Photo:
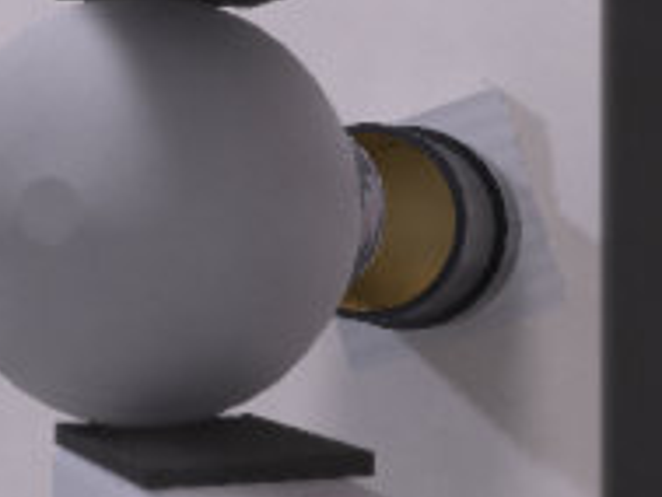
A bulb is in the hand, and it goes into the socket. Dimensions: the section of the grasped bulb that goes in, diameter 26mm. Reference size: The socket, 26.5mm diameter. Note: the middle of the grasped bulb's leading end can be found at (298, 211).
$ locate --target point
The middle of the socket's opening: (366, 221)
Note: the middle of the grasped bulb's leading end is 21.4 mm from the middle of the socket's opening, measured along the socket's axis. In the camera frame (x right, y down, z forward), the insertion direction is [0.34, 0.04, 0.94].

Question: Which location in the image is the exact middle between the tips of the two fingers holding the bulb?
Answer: (154, 211)

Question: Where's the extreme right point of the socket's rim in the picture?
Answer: (455, 220)

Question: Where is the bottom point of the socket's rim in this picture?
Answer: (366, 310)

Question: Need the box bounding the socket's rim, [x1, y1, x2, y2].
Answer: [281, 133, 454, 310]

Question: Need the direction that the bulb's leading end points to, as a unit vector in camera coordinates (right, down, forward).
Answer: [0.37, 0.00, 0.93]

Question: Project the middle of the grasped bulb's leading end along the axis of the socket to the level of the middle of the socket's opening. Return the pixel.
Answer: (336, 217)

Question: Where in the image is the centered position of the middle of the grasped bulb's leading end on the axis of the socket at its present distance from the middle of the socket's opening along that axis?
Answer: (330, 216)

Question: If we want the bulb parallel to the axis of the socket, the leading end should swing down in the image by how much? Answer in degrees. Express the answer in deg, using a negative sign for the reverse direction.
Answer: 2

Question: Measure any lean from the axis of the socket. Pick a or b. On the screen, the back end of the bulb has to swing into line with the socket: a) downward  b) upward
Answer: b

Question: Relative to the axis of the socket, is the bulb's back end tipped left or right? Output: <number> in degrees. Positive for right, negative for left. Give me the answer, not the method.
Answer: -2

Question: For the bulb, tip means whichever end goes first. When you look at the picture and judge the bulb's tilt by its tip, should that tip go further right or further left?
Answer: The tip should go further left.

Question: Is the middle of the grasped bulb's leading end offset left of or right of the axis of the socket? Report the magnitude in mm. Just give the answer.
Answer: left, 5 mm

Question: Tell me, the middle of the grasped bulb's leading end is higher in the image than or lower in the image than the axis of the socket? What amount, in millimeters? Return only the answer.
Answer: higher, 1 mm
